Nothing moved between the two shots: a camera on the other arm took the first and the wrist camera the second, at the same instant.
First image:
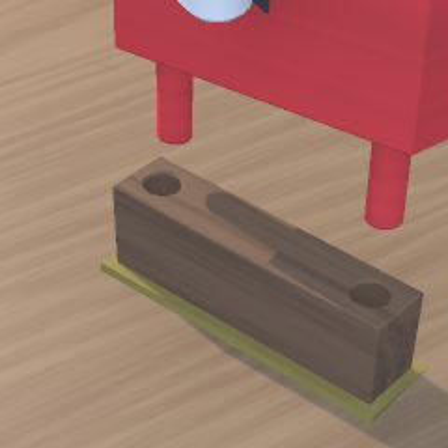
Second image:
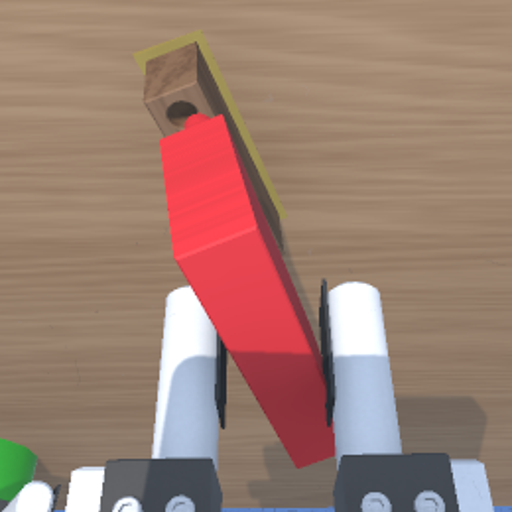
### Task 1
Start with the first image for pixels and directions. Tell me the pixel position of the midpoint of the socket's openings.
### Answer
(263, 236)

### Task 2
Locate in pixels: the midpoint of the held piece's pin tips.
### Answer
(273, 178)

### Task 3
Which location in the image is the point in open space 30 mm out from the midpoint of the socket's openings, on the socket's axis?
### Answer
(269, 82)

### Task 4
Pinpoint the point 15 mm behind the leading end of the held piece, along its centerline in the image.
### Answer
(278, 93)

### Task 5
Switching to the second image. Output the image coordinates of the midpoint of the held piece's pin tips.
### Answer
(236, 209)

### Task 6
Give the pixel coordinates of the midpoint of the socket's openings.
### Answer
(223, 189)

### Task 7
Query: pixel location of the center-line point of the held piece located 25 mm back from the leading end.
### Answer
(253, 272)

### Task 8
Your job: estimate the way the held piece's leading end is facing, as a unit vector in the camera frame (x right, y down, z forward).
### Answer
[-0.18, -0.64, 0.74]

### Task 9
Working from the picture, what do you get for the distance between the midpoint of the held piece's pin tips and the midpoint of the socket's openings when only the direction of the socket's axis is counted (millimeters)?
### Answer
9.9 mm

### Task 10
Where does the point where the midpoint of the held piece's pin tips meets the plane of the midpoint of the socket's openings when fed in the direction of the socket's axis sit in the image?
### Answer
(234, 183)

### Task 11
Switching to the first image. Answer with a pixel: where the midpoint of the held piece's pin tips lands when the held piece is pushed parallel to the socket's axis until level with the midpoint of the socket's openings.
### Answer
(271, 226)

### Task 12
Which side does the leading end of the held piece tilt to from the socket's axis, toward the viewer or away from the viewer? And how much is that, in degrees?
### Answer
toward, 11°

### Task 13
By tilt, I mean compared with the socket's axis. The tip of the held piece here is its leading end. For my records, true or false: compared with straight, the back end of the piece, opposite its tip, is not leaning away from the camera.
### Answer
False

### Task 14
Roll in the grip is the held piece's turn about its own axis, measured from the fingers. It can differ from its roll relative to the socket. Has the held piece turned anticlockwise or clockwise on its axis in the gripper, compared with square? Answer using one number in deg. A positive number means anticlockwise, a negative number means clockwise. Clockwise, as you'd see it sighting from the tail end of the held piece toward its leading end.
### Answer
+17

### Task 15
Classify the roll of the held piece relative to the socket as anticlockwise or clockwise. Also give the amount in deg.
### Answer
clockwise, 2°

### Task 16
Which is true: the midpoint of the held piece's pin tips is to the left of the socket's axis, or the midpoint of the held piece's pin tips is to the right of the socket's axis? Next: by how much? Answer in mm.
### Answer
right, 1.4 mm

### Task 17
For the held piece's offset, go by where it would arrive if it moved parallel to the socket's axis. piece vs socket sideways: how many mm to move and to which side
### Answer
1.4 mm, left

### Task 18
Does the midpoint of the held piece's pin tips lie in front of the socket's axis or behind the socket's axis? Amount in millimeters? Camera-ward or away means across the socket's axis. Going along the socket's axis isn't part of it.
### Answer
behind, 3.1 mm

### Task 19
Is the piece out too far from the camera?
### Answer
Yes

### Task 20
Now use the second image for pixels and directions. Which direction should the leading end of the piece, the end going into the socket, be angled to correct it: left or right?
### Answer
right

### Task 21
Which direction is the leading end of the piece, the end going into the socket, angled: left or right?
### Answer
left

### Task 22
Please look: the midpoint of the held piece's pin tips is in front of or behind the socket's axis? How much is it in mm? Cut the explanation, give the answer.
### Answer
in front, 1.8 mm

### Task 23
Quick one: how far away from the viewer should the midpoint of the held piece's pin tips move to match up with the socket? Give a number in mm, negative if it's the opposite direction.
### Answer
+1.8
